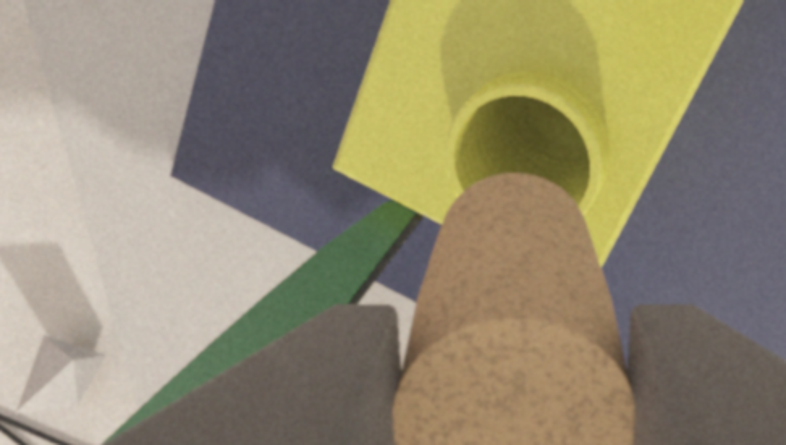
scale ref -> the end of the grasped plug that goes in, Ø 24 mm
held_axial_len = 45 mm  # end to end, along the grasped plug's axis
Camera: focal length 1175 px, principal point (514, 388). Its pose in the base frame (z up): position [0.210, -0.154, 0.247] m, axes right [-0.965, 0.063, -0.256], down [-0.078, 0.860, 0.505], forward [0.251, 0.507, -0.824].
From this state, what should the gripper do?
Swing the grasped plug's back end 15° to the left, pivoting on its leading end. Move the grasped plug 10.7 mm to the left and 6.3 mm toward the bottom of the picture. Then push it straight in.
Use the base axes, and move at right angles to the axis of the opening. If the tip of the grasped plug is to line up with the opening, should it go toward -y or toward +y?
+y
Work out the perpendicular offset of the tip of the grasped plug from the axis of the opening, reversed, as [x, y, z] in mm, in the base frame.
[11.1, 5.6, 0.0]
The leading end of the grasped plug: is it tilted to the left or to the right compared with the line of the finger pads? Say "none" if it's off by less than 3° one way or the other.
none
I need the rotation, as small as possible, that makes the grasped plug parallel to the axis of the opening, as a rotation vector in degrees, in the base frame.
[1, 15, 0]
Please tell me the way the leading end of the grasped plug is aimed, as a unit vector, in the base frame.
[0.25, -0.02, -0.97]
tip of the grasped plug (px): (514, 243)
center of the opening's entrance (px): (521, 164)
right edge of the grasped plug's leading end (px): (589, 243)
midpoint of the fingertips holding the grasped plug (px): (514, 354)
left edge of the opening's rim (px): (453, 158)
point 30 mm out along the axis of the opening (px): (471, 233)
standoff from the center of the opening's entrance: 45.3 mm
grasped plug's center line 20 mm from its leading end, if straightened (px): (472, 310)
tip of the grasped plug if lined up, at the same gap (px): (440, 276)
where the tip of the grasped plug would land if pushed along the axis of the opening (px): (583, 135)
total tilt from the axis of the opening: 15°
